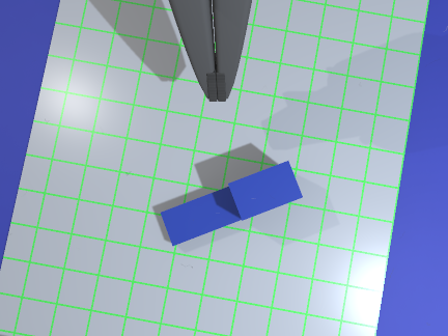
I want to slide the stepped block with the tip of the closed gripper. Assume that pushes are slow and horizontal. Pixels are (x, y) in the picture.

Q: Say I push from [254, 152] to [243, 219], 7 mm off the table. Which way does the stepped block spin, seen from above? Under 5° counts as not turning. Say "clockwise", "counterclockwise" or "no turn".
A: clockwise
